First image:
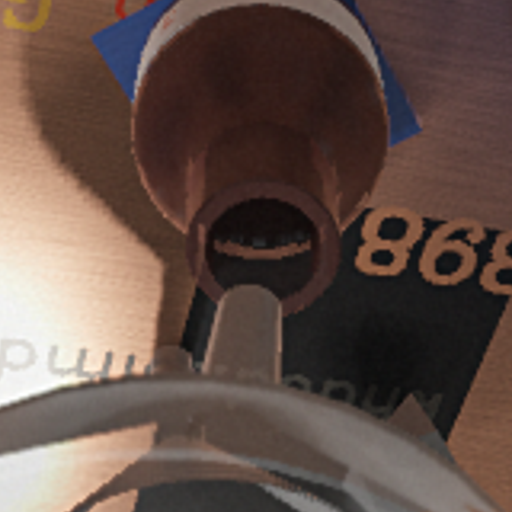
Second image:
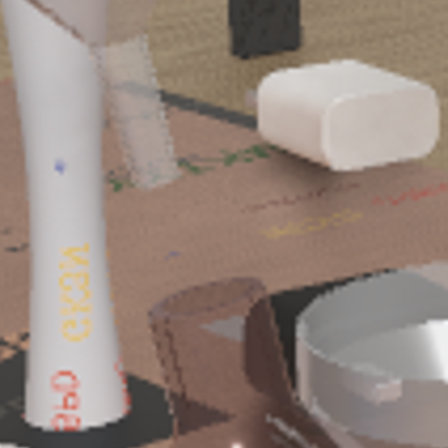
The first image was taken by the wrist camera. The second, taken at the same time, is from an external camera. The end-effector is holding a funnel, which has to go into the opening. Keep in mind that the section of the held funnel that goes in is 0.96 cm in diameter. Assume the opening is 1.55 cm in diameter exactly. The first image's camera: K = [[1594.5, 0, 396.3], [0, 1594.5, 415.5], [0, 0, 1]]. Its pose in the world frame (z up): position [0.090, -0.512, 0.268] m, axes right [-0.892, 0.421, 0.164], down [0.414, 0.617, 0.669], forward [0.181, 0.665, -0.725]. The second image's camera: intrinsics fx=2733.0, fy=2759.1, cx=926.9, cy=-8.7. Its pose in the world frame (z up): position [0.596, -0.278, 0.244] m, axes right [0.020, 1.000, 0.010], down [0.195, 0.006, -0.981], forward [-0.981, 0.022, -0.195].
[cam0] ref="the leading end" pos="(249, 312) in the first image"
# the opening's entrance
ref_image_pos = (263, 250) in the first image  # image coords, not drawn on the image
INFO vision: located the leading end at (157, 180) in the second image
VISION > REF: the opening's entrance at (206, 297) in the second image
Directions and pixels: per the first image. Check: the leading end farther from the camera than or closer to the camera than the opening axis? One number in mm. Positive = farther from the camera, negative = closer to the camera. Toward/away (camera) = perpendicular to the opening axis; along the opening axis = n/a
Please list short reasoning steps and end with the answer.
The first image: leading end at (249, 312), opening at (263, 250)
The second image: leading end at (157, 180), opening at (206, 297)
Let g be the gap along the axis, d the offset away from the first image's camera, and s the offset to the right in the first image
s ≈ -1.8 mm
In the first image it looks 7.3 mm out along the axis: 0.45 g + 0.89 d + 0.01 s = 7.3
In the second image it looks 21.5 mm out along the axis: 0.97 g - 0.17 d + 0.17 s = 21.5
Solving: g = 22.0 mm, d = -2.9 mm
=> -2.9
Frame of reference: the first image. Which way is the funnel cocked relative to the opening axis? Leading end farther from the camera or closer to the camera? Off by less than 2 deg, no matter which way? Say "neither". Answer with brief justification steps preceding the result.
Leading end at (249, 312)
30 mm back along its center line: (229, 456)
If it were straight, that would be at (250, 452)
The difference has a component of 5.0 px farther from the camera
At about 7.99 px/mm, that's 5.0 / 7.99 = 0.6 mm
Its tail end leans asin(0.6 / 30) = 1° that way, so its leading end points closer to the camera
=> neither
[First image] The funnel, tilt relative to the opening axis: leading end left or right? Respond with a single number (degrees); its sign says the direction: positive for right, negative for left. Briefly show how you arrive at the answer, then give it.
Leading end at (249, 312)
30 mm back along its center line: (229, 456)
If it were straight, that would be at (250, 452)
The difference has a component of 20.8 px left
At about 9.67 px/mm, that's 20.8 / 9.67 = 2.2 mm
Its tail end leans asin(2.2 / 30) = 4° that way, so its leading end points right
=> 4
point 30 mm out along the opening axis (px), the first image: (266, 366)
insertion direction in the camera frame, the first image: [-0.08, -0.54, 0.84]
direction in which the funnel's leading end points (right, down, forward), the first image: [-0.01, -0.55, 0.83]
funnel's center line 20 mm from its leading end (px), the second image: (125, 71)
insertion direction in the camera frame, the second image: [0.18, 0.96, 0.20]
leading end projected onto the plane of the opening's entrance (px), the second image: (187, 301)
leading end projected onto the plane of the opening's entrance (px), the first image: (249, 231)
